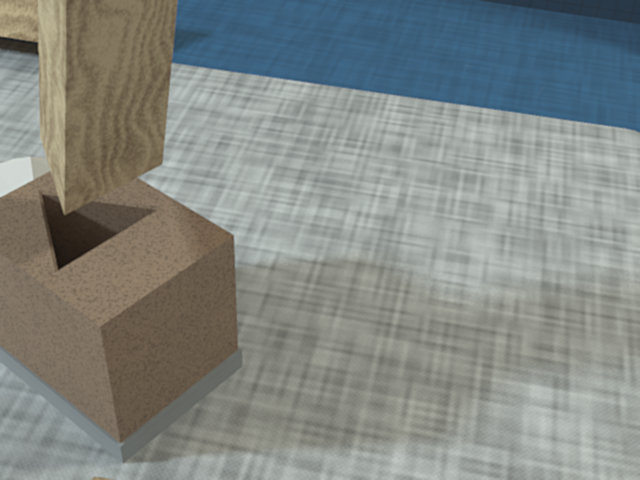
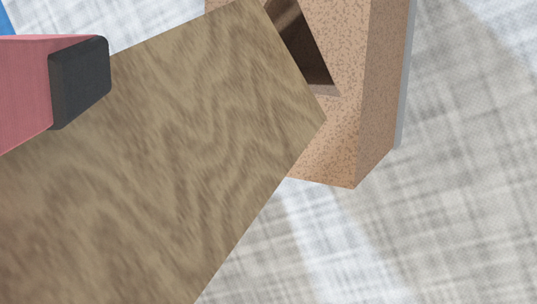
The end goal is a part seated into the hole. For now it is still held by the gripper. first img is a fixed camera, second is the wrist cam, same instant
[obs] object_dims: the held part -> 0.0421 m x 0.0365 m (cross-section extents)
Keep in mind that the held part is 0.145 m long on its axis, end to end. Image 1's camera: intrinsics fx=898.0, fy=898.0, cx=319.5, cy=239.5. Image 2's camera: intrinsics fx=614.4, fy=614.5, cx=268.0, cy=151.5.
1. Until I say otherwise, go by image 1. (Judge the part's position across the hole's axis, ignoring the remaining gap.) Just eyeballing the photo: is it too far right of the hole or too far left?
It's too far right.
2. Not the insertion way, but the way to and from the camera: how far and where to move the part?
1.8 mm farther from the camera
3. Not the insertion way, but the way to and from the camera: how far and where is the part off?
1.8 mm too close to the camera
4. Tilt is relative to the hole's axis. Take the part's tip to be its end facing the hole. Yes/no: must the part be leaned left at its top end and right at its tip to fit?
yes
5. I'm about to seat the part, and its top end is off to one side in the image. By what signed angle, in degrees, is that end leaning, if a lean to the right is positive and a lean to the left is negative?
8°
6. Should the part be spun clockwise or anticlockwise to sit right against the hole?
clockwise
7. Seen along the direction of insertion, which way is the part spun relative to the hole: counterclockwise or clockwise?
It's spun counterclockwise.
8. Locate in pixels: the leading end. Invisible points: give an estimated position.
(89,173)
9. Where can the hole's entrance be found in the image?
(85,221)
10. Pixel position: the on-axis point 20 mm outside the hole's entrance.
(77,173)
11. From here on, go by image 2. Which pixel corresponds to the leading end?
(259,73)
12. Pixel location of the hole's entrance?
(280,52)
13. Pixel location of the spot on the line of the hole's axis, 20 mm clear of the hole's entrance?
(254,60)
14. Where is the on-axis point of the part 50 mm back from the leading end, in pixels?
(187,131)
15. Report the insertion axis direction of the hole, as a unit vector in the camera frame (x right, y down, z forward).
[0.41, -0.26, 0.87]
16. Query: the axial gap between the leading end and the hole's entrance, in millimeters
20.7 mm
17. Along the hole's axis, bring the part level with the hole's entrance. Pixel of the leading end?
(286,64)
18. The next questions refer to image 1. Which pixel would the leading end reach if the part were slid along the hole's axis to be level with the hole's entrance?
(97,222)
